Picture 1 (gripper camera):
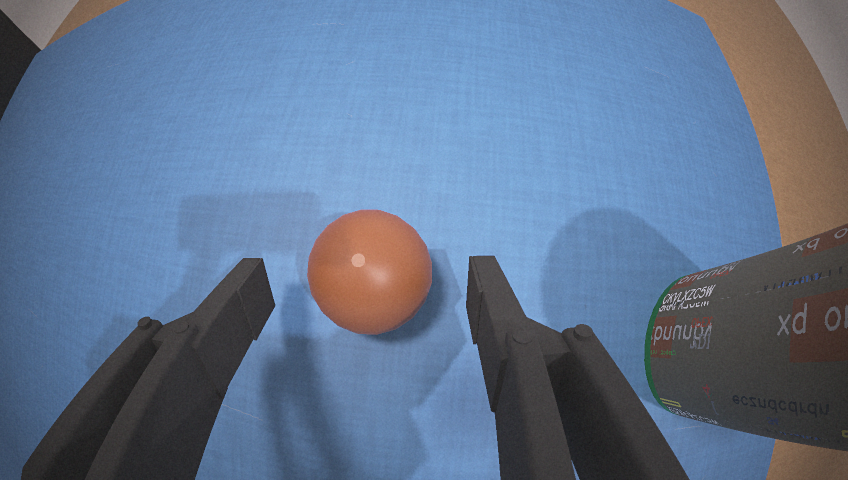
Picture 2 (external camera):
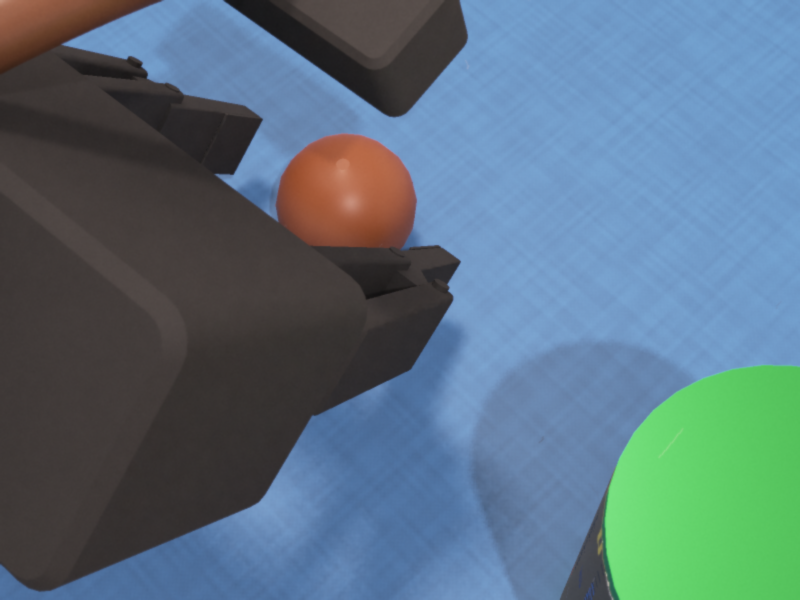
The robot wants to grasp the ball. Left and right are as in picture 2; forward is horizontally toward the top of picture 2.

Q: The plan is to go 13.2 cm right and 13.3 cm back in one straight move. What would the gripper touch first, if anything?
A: The ball
